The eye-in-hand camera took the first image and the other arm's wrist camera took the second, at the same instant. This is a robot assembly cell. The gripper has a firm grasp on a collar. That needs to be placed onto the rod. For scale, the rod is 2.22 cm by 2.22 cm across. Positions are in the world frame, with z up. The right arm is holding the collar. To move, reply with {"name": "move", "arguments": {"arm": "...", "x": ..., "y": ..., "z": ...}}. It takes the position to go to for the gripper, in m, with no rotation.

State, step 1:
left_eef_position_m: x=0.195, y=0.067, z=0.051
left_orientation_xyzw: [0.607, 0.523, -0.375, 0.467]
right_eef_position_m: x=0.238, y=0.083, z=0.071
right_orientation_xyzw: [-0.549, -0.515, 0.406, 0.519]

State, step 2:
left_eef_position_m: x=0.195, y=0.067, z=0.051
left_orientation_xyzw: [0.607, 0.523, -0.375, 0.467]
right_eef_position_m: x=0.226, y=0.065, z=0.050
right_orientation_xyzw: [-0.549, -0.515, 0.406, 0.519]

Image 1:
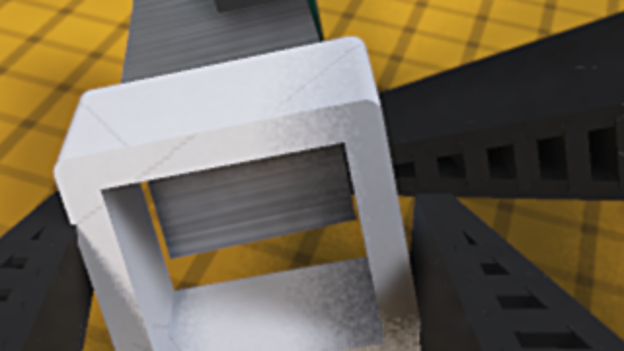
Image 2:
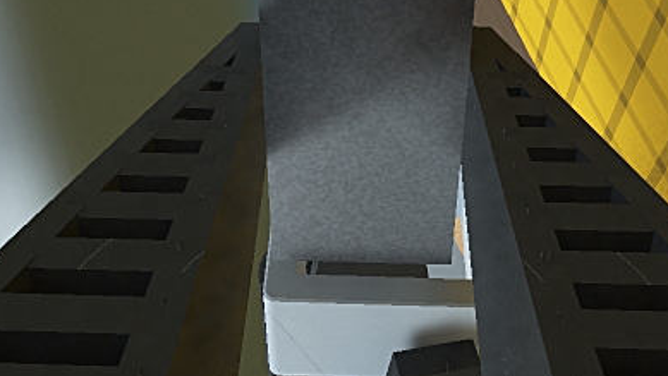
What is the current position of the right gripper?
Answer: x=0.226, y=0.065, z=0.050
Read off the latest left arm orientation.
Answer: [0.607, 0.523, -0.375, 0.467]
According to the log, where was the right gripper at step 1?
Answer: x=0.238, y=0.083, z=0.071
